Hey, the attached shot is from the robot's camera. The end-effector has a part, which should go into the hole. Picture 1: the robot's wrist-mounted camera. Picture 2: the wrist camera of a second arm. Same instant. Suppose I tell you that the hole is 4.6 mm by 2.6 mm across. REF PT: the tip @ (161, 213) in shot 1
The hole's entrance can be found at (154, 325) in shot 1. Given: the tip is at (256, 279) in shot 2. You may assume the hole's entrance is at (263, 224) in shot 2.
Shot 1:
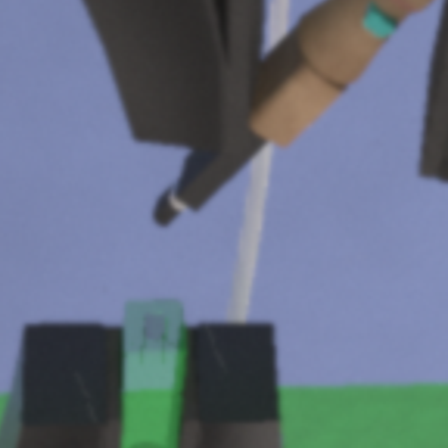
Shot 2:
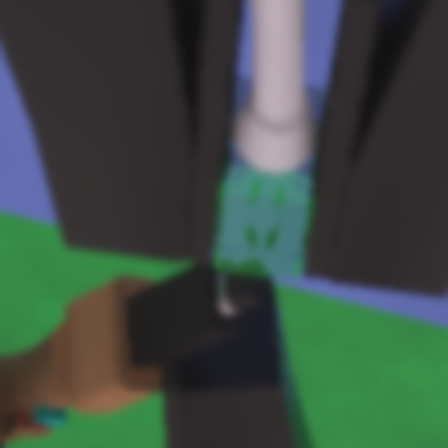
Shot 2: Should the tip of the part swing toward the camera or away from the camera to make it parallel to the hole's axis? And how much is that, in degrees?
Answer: toward, 8°
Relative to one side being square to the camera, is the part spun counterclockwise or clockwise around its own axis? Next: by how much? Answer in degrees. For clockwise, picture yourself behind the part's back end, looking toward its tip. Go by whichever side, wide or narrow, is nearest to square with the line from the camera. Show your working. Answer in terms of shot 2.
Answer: Across its tip, its midline runs from (254, 257) to (257, 301)
Square to the camera, that would run from (246, 258) to (266, 300)
So it's rolled about 26° counterclockwise
Final answer: counterclockwise, 26°
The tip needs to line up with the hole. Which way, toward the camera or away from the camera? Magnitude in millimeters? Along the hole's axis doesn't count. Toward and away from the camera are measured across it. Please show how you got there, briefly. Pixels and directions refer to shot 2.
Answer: Shot 2: tip at (256, 279), hole at (263, 224)
Shot 1: tip at (161, 213), hole at (154, 325)
Let g be the gap along the axis, d the offset away from shot 2's camera, and s the offset to the right in shot 2
s ≈ 0.0 mm
In shot 2 it looks 5.0 mm out along the axis: 0.28 g - 0.96 d = 5.0
In shot 1 it looks 12.3 mm out along the axis: 0.7 g + 0.71 d - 0.05 s = 12.3
Solving: g = 17.6 mm, d = -0.1 mm
Final answer: away, 0.1 mm
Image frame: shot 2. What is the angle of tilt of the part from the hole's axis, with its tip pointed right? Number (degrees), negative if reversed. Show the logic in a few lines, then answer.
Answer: Tip at (256, 279)
30 mm back along its center line: (91, 356)
If it were straight, that would be at (246, 352)
The difference has a component of 151.5 px left
At about 9.85 px/mm, that's 151.5 / 9.85 = 15.4 mm
Its back end leans asin(15.4 / 30) = 31° that way, so its tip points right
Final answer: 31
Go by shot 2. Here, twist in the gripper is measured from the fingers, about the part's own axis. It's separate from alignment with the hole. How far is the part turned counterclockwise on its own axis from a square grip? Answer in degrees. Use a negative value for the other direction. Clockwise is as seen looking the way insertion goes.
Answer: 0
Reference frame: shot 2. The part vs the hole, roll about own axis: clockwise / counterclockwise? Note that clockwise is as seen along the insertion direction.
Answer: clockwise
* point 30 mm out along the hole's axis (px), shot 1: (167, 124)
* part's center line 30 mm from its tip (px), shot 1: (328, 48)
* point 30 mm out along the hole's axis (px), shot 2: (252, 310)
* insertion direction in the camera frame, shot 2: [0.12, -0.23, -0.97]
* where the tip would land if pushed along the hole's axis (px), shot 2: (263, 225)
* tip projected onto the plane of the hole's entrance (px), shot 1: (154, 326)
